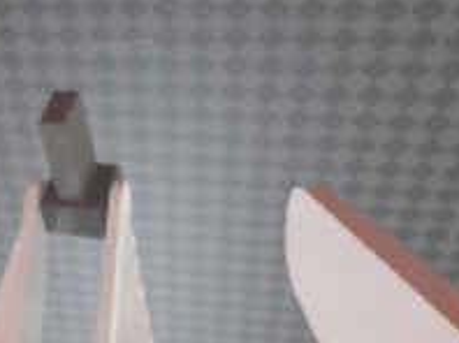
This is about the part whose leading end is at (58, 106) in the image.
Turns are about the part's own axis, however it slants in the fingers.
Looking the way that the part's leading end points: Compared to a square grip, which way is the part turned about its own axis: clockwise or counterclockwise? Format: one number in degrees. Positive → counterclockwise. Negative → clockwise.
8
